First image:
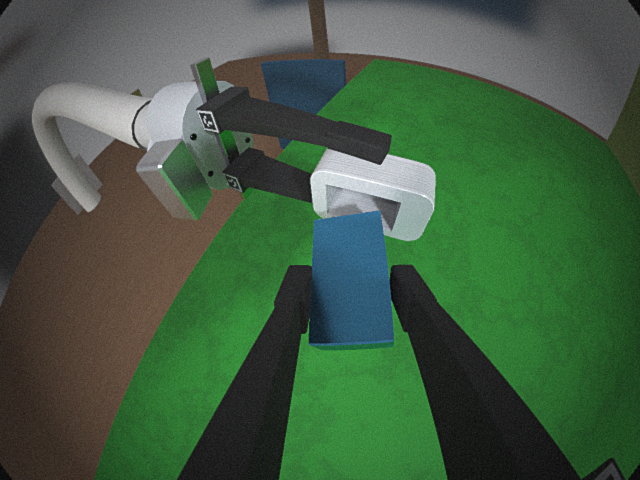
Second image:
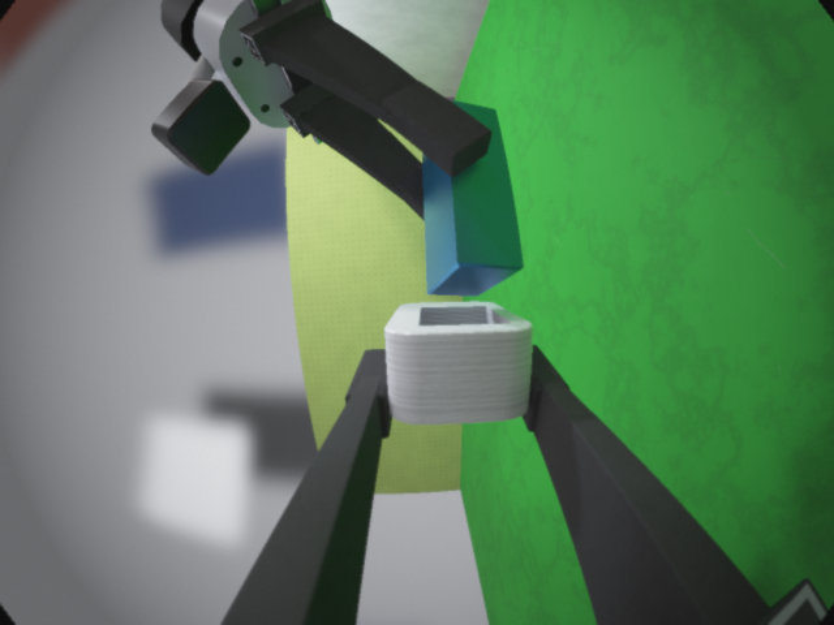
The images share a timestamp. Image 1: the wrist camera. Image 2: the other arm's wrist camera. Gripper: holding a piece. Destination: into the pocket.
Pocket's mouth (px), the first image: (360, 209)
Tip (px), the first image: (350, 225)
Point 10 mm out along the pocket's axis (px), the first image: (355, 224)
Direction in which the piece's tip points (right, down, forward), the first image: [0.03, -0.84, 0.54]
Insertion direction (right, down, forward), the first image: [0.34, -0.80, 0.49]
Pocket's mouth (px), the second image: (458, 314)
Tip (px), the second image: (469, 284)
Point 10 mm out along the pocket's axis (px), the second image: (458, 280)
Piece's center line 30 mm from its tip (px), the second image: (462, 192)
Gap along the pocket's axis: 9 mm
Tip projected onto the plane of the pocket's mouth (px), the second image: (470, 315)
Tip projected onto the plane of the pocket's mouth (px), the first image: (354, 211)
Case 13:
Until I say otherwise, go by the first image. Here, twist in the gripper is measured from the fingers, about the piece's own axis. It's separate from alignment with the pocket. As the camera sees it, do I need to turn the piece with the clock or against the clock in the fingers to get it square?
with
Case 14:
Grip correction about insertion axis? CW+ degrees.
+14°
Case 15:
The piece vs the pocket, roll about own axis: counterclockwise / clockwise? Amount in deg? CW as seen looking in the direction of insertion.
Counterclockwise, 14°
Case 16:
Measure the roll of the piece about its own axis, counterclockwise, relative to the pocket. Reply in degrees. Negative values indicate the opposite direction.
+14
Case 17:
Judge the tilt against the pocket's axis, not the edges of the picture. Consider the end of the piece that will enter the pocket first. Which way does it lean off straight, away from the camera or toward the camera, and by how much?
Away from the camera, 3°
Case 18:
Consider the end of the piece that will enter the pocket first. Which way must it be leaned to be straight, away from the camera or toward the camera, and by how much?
Toward the camera, 3°
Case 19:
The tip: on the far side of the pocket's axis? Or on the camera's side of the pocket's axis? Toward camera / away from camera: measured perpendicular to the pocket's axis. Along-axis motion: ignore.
Far side
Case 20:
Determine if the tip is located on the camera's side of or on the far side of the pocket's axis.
Far side
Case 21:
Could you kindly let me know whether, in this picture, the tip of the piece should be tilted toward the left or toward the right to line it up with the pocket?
The tip should be tilted toward the right.
